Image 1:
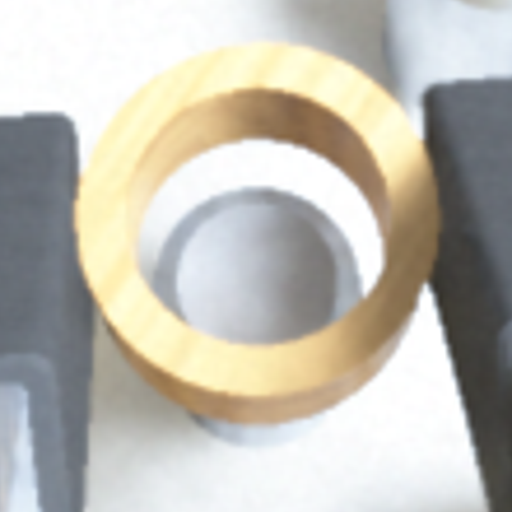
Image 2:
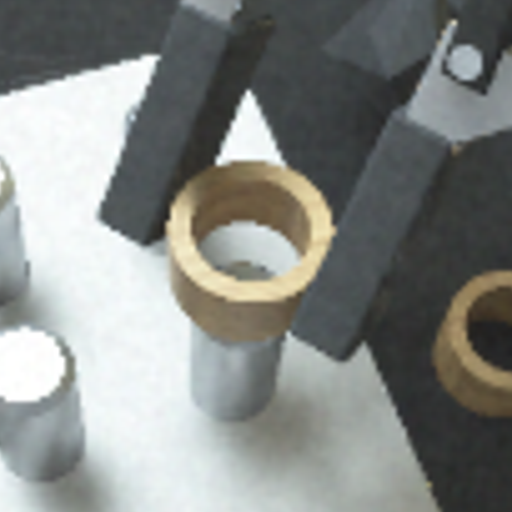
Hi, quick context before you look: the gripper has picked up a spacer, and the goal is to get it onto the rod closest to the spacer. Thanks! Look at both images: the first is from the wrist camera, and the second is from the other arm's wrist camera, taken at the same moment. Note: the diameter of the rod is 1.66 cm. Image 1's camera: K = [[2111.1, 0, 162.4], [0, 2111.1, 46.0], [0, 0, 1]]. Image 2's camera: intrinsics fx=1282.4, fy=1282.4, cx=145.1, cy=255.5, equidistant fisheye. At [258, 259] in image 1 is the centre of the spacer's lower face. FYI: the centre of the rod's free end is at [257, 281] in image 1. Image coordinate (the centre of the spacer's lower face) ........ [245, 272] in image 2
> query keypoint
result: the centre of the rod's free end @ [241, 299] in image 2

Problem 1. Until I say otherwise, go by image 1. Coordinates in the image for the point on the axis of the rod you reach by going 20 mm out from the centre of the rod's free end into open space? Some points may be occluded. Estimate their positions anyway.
[256, 220]
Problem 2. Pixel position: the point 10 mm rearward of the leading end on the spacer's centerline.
[257, 227]
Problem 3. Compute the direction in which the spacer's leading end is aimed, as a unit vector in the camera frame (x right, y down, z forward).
[0.05, 0.32, 0.95]
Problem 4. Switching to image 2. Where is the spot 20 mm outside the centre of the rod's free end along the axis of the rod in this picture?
[249, 238]
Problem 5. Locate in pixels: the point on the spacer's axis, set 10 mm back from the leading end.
[249, 241]
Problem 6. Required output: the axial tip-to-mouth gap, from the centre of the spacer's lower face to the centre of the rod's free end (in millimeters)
8.8
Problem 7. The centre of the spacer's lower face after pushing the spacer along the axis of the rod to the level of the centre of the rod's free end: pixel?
[242, 297]
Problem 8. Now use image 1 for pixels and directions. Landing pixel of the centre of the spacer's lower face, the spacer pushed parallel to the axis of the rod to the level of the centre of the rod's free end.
[258, 284]
